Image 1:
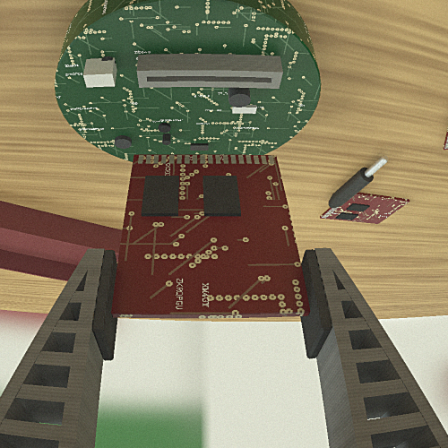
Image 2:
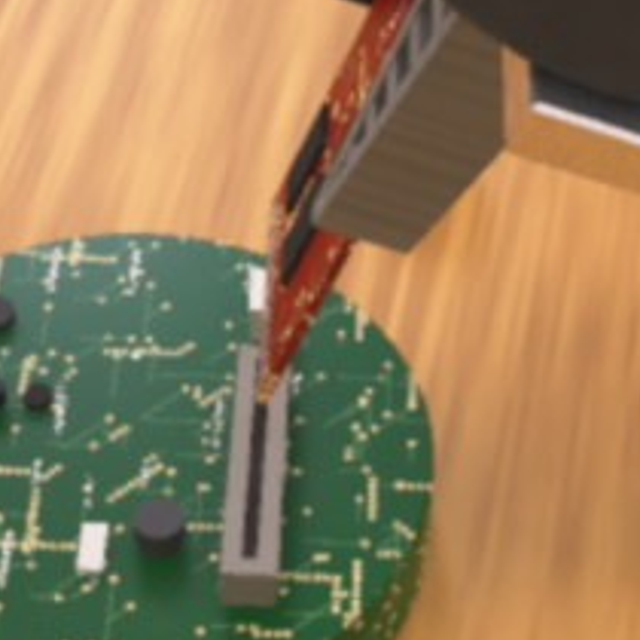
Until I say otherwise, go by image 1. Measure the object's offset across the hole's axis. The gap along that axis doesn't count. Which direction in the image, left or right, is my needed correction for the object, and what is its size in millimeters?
Right, 1.9 mm
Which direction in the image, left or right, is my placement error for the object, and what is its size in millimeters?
Left, 1.9 mm
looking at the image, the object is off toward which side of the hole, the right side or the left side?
the left side
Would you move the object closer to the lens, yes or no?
No
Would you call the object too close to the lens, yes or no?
Yes
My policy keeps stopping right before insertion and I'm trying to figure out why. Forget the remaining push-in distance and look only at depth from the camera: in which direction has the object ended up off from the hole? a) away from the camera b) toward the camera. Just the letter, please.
b
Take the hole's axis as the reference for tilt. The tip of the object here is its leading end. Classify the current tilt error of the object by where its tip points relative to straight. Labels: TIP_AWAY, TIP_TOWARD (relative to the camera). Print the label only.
TIP_AWAY
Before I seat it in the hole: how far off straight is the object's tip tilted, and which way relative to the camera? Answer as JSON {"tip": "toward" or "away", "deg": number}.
{"tip": "away", "deg": 21}
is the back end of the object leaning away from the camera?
no
